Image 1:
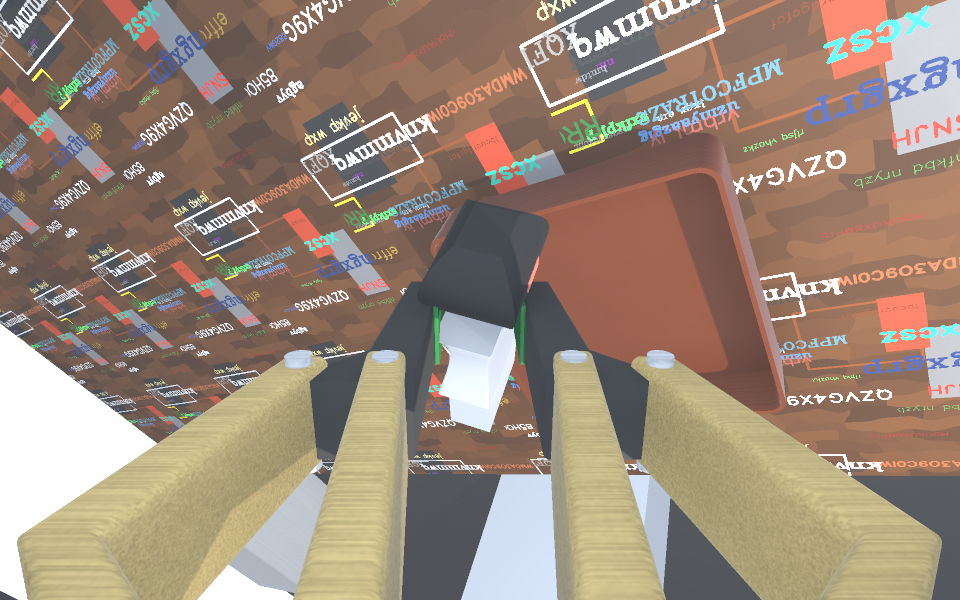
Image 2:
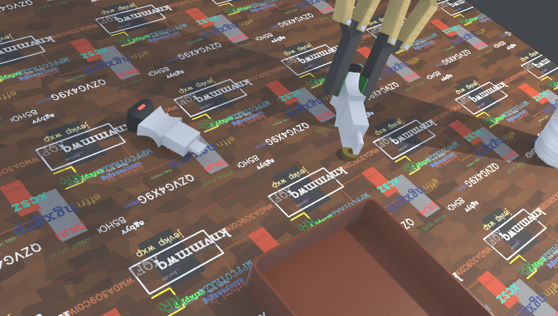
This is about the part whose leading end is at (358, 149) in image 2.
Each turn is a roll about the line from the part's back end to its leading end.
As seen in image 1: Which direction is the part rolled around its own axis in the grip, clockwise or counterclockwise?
Clockwise
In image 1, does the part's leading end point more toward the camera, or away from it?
Away
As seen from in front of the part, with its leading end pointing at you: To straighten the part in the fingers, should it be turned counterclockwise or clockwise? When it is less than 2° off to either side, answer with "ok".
Clockwise
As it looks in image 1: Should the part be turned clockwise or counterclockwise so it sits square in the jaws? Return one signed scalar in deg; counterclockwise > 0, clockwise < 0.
19
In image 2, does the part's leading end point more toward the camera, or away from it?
Toward
